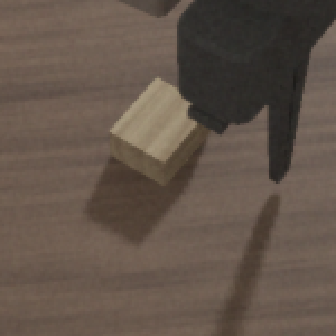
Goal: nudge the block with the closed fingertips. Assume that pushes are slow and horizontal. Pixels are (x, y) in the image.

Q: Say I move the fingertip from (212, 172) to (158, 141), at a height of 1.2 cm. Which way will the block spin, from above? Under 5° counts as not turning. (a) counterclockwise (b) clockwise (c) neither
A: b
